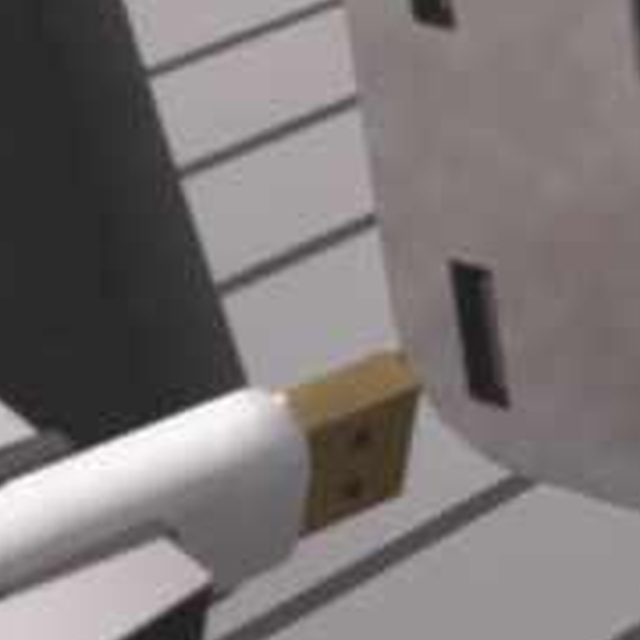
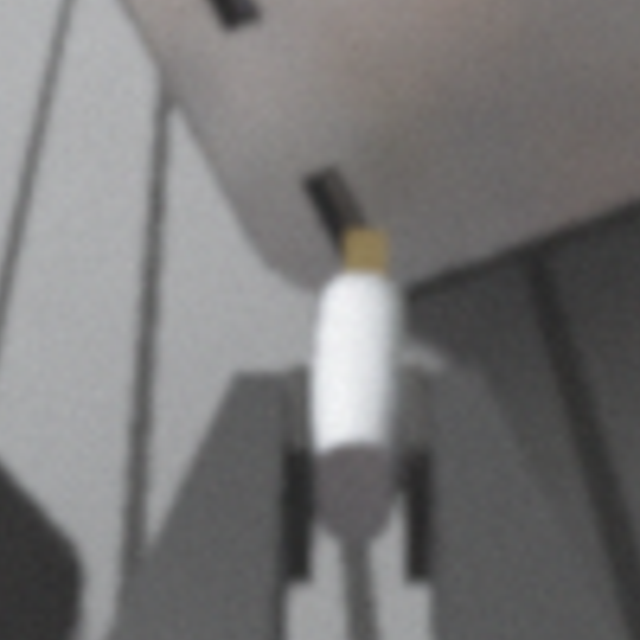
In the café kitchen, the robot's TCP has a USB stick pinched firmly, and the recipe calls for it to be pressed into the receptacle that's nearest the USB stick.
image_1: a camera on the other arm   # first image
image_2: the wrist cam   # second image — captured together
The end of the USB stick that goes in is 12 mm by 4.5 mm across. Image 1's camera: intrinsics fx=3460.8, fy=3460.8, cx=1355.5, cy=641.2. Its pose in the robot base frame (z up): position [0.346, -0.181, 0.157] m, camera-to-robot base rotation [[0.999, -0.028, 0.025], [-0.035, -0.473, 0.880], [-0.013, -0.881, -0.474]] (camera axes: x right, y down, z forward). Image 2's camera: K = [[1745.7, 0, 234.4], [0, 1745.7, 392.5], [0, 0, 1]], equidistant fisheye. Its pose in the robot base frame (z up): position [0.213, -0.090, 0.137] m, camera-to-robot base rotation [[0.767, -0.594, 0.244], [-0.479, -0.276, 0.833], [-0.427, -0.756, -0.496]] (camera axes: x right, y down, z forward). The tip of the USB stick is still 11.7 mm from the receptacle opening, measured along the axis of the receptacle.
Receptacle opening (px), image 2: x=338, y=214
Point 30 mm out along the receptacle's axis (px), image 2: x=338, y=357
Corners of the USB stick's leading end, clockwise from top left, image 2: x=347, y=229, x=388, y=229, x=388, y=322, x=348, y=322
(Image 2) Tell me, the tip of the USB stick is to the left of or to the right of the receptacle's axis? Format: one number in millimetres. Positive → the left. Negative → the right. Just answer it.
-3.2
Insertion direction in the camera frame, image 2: [0.05, -0.57, 0.82]
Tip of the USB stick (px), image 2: x=368, y=276
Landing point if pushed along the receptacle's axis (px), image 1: x=505, y=370
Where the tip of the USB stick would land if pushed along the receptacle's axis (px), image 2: x=366, y=224
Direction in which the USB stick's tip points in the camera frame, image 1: [0.58, -0.38, 0.72]
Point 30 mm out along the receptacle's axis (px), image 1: x=181, y=472
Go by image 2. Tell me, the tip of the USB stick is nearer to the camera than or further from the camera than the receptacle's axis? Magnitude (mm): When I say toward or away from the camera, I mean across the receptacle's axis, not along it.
1.4 mm further
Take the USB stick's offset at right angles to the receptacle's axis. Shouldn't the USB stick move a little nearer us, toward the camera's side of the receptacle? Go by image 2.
Yes
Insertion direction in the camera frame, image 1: [0.55, -0.40, 0.73]
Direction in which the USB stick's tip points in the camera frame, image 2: [0.10, -0.57, 0.82]
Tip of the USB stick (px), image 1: x=395, y=422
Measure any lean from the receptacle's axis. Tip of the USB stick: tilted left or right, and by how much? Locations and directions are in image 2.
Right by 2.7°
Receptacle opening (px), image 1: x=479, y=335
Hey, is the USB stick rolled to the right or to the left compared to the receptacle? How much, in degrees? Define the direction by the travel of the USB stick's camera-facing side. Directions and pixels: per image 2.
22.5° right
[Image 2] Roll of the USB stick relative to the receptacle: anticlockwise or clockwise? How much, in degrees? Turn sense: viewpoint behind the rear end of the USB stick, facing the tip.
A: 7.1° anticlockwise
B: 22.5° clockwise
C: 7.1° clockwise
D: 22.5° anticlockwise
B
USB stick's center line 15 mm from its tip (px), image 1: x=238, y=489
